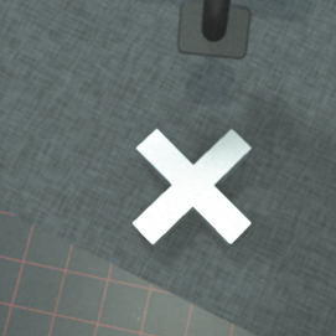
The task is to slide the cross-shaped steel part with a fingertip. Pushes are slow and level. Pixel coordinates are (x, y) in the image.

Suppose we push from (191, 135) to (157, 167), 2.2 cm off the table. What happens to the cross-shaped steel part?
It slides, and turns counterclockwise by about 30° (seen from above).
